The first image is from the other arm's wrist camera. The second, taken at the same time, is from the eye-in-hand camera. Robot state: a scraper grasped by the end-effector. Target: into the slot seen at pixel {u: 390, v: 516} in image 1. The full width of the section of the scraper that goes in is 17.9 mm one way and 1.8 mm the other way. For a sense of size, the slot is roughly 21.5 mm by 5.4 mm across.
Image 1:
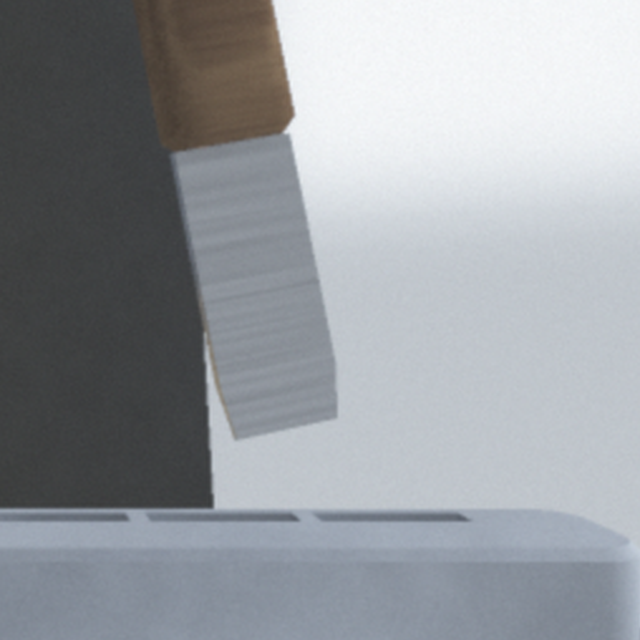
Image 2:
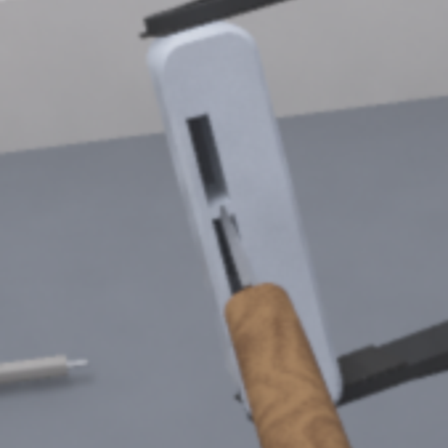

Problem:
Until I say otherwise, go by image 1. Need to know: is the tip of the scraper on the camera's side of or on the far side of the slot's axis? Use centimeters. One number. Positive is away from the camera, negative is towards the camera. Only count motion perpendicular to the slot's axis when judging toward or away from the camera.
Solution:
-0.53

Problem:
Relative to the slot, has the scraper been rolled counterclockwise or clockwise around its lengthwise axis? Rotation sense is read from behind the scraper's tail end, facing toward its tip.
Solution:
Counterclockwise

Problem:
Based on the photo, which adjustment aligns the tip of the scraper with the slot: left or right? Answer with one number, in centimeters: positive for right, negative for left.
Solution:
1.43

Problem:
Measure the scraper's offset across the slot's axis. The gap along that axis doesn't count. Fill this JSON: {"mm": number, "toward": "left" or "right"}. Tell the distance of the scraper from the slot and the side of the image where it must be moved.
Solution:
{"mm": 14.3, "toward": "right"}

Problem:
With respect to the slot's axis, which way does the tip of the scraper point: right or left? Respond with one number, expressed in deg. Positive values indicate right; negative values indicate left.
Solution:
11

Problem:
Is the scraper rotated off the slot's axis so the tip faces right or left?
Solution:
Right

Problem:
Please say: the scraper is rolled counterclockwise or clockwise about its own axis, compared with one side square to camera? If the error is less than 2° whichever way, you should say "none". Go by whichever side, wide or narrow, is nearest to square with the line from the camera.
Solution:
Counterclockwise
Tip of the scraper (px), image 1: (286, 429)
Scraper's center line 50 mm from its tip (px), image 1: (219, 88)
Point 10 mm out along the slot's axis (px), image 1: (391, 447)
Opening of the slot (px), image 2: (208, 160)
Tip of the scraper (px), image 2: (234, 234)
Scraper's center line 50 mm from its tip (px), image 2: (272, 344)
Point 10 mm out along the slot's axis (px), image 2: (214, 168)
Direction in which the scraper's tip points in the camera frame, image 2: [0.02, -0.32, 0.95]
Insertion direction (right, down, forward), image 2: [0.01, -0.13, 0.99]
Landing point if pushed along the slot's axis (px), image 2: (226, 222)
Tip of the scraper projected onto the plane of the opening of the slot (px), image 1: (285, 517)
